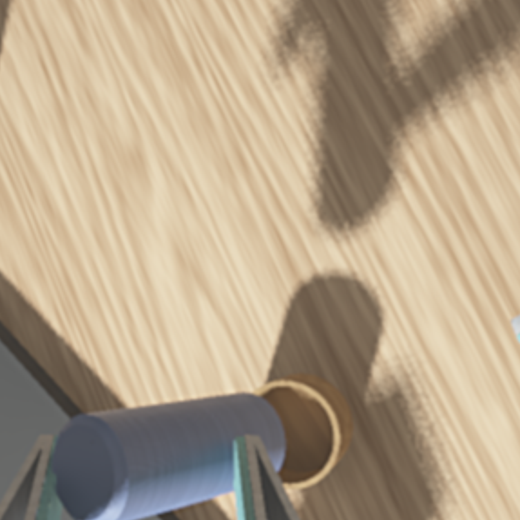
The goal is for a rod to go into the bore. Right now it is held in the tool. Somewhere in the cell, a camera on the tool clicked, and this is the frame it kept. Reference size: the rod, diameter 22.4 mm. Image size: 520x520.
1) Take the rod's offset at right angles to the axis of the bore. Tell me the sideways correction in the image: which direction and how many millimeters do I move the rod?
Right, 3 mm

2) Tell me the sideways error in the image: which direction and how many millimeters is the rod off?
Left, 3 mm

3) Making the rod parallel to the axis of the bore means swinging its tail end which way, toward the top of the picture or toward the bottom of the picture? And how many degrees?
0°

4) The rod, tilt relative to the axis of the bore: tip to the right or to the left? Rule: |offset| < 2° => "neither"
Right

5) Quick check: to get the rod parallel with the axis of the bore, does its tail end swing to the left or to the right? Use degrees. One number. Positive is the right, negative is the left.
21

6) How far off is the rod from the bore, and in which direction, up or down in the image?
3 mm up

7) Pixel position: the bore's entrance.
(285, 434)

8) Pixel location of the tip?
(251, 437)

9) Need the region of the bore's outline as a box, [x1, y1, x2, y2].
[239, 386, 334, 483]

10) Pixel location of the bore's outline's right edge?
(334, 437)

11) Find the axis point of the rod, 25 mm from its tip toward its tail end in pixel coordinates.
(185, 450)

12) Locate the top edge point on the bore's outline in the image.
(285, 385)

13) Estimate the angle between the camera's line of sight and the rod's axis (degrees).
38

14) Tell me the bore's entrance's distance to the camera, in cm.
23.9 cm

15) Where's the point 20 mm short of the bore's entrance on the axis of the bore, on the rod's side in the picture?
(267, 447)

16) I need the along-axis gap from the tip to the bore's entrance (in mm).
24

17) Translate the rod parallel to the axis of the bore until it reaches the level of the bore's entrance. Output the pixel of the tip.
(275, 423)

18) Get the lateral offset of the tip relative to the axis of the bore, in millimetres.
4
